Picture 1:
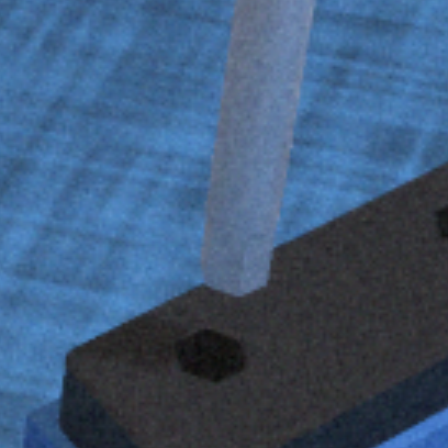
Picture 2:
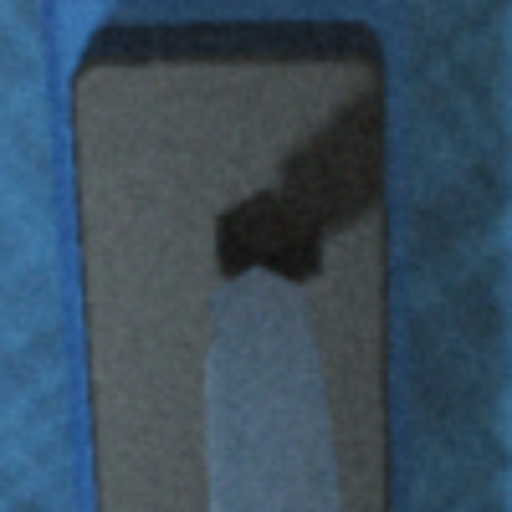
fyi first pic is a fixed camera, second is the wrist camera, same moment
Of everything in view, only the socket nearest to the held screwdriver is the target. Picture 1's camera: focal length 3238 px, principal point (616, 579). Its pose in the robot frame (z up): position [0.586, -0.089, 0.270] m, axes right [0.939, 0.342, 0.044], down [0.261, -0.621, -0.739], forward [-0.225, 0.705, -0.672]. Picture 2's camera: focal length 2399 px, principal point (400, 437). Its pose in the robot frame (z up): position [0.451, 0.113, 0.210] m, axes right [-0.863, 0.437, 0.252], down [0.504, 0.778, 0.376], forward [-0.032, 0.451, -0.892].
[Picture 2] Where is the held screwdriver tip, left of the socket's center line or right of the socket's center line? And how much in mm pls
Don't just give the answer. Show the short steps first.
Leading end at (258, 314), socket at (269, 244)
Gap along the axis ≈ 13.4 mm
Pushed straight in, it lands at (265, 257)
Its miss has a component of 2.6 px left
Scale that way ≈ 12.36 px/mm
Offset = 2.6 / 12.36 = 0.2 mm
=> left, 0.2 mm
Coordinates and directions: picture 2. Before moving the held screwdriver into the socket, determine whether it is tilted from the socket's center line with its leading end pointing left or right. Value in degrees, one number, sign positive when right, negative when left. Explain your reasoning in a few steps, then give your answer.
Leading end at (258, 314)
20 mm back along its center line: (268, 428)
If it were straight, that would be at (247, 414)
The difference has a component of 22.5 px right
At about 14.63 px/mm, that's 22.5 / 14.63 = 1.5 mm
Its rear end leans asin(1.5 / 20) = 4° that way, so its leading end points left
=> -4
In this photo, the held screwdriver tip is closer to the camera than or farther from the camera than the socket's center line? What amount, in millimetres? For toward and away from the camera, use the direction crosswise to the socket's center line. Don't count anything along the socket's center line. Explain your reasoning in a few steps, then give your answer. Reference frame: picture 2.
Picture 2: leading end at (258, 314), socket at (269, 244)
Picture 1: leading end at (232, 275), socket at (210, 352)
Let g be the gap along the axis, d the offset away from picture 2's camera, and s the offset to the right in picture 2
s ≈ -0.2 mm
In picture 2 it looks 5.3 mm out along the axis: 0.32 g + 0.95 d = 5.3
In picture 1 it looks 9.2 mm out along the axis: 0.66 g + 0.46 d + 0.6 s = 9.2
Solving: g = 13.4 mm, d = 1.1 mm
=> farther, 1.1 mm
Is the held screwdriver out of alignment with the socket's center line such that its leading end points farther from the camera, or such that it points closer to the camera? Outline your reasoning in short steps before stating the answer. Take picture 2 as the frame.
If it were straight, the held screwdriver would be seen about 20° from end-on
It's seen about 23° from end-on
Its rear end leans 23 - 20 = 3° farther from the camera, so its leading end points closer to the camera
=> closer
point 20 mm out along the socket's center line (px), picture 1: (229, 238)
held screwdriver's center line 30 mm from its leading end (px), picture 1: (263, 74)
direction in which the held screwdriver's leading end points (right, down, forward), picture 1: [-0.20, 0.67, 0.72]
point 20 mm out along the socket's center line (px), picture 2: (259, 331)
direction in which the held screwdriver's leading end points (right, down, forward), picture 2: [-0.09, -0.44, 0.90]
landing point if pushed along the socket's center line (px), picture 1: (220, 350)
